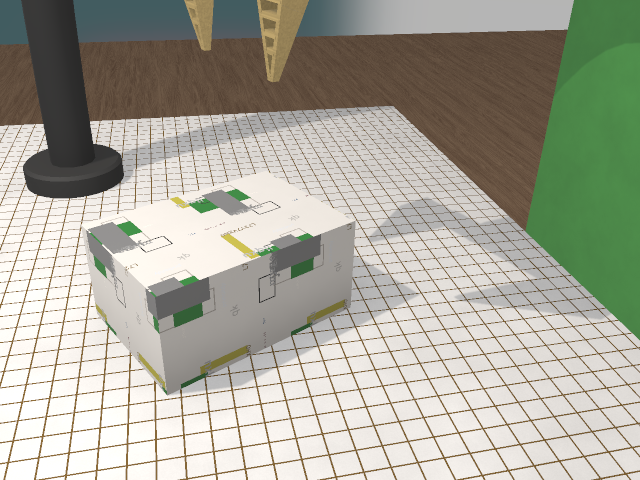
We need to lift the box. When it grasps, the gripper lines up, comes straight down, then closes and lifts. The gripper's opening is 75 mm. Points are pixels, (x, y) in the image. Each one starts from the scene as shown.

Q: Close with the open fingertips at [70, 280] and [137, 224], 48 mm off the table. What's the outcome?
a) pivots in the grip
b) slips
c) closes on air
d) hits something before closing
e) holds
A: b

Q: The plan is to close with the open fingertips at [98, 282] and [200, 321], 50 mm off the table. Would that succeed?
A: No
